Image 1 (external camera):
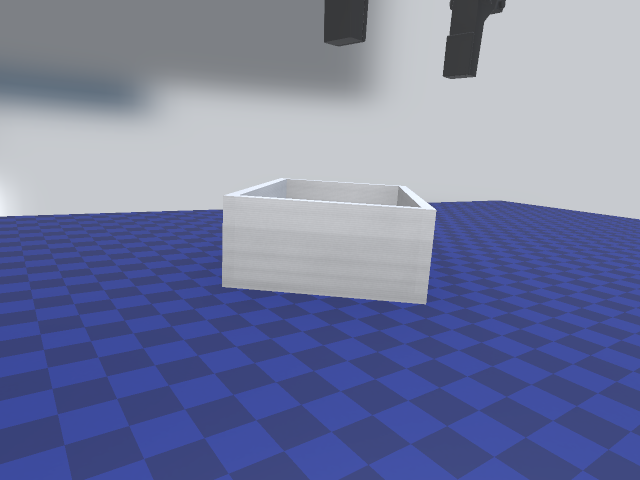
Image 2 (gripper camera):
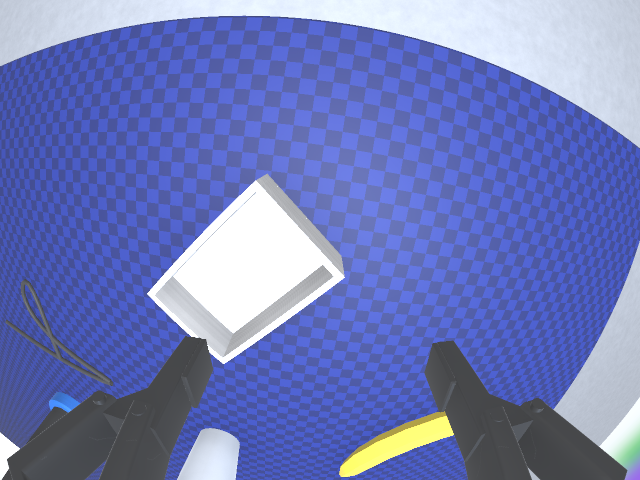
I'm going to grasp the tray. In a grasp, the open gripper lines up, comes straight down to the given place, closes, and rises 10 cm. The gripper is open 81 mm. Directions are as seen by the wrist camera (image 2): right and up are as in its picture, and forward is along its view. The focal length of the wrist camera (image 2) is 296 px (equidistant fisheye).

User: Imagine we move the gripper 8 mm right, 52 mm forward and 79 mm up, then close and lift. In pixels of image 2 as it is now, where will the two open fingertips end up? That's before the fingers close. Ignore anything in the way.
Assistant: (257, 171) and (409, 174)

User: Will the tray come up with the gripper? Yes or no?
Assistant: No

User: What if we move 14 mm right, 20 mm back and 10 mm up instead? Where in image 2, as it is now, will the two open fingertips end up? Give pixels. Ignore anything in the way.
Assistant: (226, 351) and (489, 346)

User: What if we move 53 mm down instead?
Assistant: (226, 459) and (412, 462)

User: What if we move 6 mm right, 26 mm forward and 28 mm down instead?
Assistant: (246, 387) and (415, 388)

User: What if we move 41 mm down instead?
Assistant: (222, 440) and (415, 443)

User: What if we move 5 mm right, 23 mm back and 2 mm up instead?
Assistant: (198, 377) and (467, 377)

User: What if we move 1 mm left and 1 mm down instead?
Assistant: (209, 356) and (426, 360)

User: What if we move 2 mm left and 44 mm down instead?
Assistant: (218, 444) and (410, 448)

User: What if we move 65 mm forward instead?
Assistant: (249, 313) and (389, 316)
